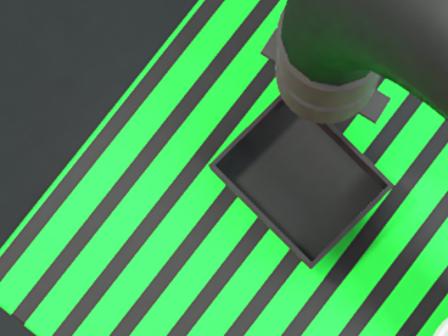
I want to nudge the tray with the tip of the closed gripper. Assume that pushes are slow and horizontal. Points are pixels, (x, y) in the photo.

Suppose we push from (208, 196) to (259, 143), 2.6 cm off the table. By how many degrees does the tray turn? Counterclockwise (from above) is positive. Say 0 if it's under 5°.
-30
